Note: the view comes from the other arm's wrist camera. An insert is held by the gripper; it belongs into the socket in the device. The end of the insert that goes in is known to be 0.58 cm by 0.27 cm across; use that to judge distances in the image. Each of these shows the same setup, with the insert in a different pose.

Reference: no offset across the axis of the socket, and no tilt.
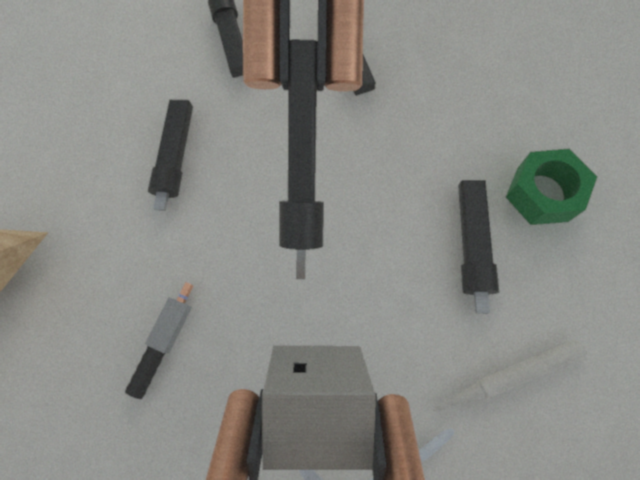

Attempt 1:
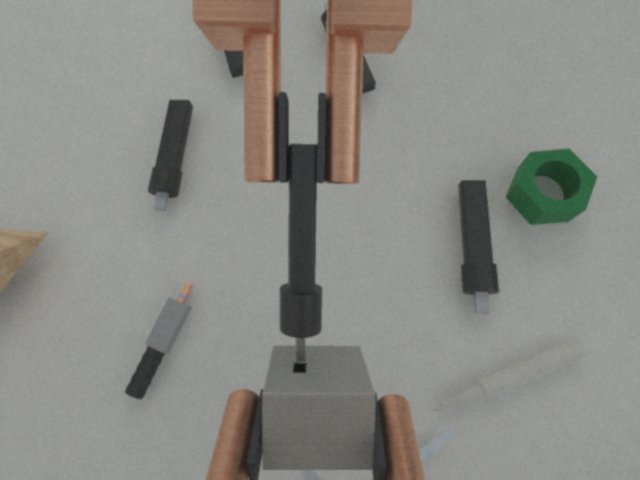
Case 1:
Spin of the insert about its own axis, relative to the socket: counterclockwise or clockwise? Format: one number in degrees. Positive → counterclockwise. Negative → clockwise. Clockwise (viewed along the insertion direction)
5
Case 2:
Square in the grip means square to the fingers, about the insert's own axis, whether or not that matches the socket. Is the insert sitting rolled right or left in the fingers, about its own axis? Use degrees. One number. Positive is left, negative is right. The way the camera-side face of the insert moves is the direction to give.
-6
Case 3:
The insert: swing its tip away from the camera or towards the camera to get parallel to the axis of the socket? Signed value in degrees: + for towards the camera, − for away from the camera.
0
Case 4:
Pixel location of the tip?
(300, 357)
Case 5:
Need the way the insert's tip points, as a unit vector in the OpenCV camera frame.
[-0.02, 0.99, 0.14]

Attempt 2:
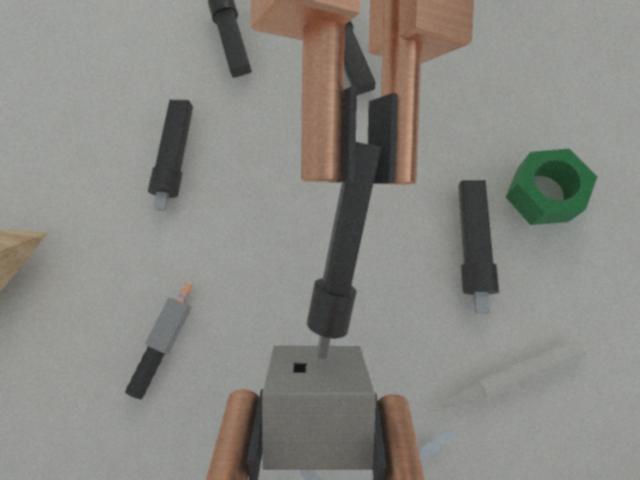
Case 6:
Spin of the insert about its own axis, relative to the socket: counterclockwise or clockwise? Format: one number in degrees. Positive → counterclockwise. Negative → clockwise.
1
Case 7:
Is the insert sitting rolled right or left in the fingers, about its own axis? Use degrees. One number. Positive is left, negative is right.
25
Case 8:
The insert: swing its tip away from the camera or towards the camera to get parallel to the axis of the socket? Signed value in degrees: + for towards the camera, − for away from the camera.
4
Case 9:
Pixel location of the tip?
(321, 354)
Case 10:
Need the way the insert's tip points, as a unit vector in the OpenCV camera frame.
[-0.19, 0.96, 0.21]

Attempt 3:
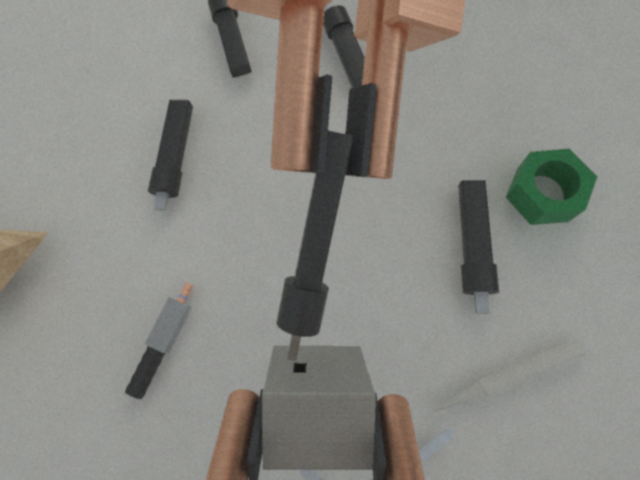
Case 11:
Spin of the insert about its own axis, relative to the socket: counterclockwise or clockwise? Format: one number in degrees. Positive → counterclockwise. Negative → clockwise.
1
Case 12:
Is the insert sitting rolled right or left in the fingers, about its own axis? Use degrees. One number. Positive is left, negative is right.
23
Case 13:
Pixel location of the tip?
(291, 356)
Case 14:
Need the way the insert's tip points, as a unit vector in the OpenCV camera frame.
[-0.20, 0.97, 0.13]

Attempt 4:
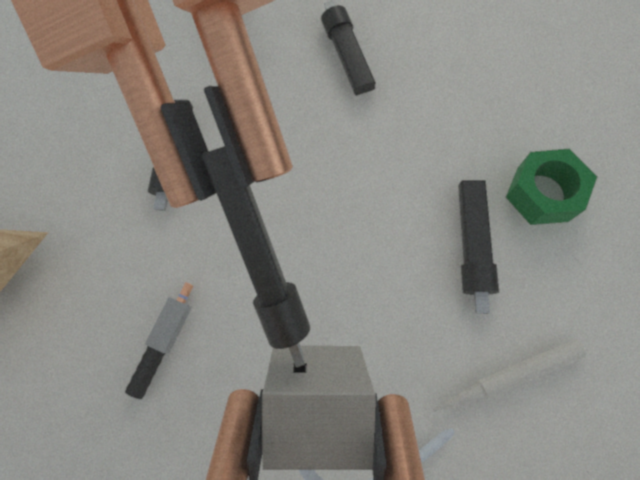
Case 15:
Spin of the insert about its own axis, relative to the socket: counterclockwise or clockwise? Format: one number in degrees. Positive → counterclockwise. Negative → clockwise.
3
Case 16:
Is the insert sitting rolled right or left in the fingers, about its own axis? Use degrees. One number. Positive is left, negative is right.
-17
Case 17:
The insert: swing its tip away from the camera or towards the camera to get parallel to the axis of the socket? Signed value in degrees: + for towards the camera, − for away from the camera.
7
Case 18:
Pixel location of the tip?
(300, 360)
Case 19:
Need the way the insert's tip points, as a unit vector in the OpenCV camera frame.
[0.31, 0.91, 0.26]

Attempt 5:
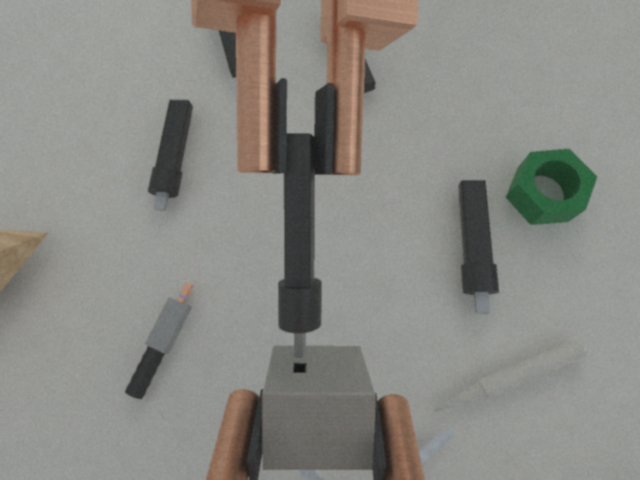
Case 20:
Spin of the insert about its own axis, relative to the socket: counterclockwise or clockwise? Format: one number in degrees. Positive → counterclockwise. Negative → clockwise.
-7
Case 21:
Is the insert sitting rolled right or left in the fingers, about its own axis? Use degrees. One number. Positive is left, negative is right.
24
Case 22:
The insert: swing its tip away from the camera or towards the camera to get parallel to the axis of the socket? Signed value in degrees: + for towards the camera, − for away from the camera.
0
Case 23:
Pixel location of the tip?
(300, 354)
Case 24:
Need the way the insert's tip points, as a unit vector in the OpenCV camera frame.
[-0.01, 0.99, 0.14]

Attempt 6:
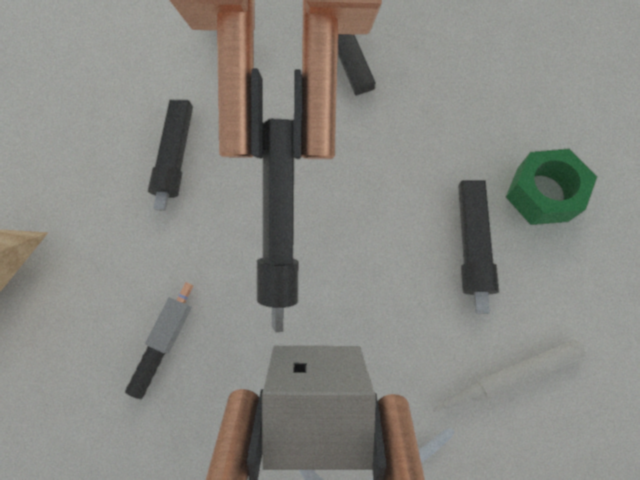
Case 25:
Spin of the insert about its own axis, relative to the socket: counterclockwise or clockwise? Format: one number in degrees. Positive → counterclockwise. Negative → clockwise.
17
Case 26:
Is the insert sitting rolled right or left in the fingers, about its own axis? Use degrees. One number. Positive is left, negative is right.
-17
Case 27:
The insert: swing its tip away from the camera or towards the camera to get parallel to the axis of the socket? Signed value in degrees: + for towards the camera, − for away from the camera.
0
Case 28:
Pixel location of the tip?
(277, 329)
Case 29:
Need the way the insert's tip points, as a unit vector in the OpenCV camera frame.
[-0.02, 0.99, 0.14]

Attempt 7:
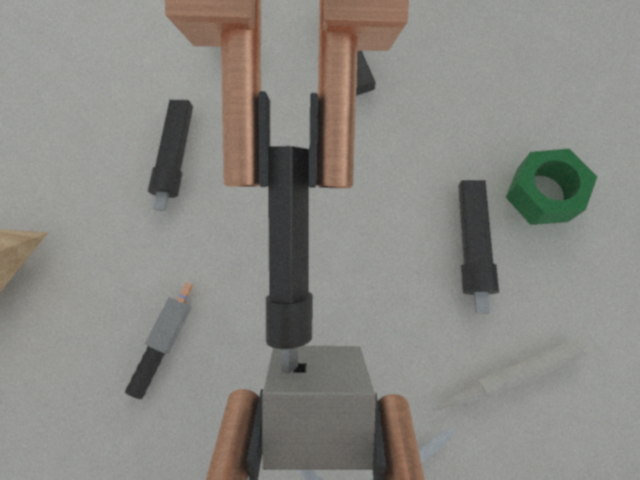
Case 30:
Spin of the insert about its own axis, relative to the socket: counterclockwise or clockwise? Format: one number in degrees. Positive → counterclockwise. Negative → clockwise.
-26
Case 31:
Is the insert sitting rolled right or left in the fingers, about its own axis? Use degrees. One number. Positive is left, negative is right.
26
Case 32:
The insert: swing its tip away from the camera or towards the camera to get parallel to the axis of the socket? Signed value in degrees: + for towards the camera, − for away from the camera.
0
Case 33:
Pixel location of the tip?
(289, 369)
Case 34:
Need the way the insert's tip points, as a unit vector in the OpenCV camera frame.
[-0.01, 0.99, 0.14]
